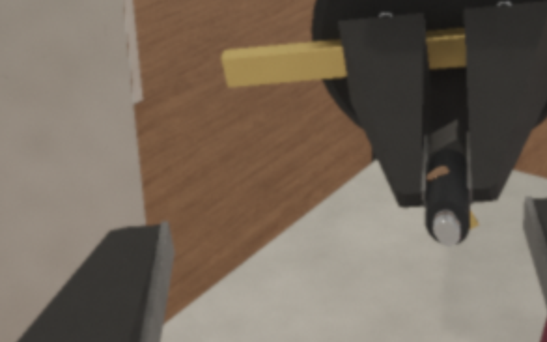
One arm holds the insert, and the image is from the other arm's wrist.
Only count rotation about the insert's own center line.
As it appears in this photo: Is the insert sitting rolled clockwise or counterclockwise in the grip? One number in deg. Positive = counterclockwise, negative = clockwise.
+25

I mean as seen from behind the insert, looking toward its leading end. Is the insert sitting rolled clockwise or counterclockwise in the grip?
Clockwise
